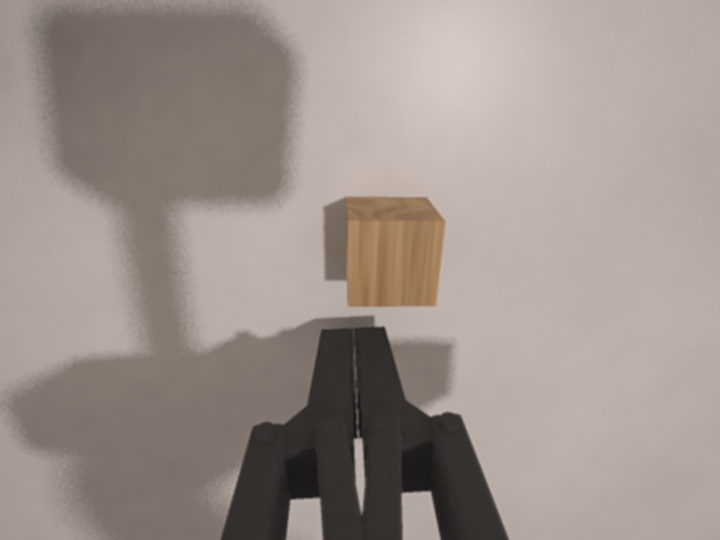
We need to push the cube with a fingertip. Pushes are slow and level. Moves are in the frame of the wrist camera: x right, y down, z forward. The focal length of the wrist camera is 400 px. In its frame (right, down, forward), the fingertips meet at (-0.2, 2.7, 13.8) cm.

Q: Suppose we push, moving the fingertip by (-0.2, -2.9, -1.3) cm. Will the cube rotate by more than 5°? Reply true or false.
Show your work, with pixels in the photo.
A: The push goes from (354, 348) to (347, 264).
In the photo, it goes mostly up.
The center of mass is at (389, 248).
The push's line passes left of the center of mass.
Pushing up, left of the center of mass, turns it clockwise.
Answer: true
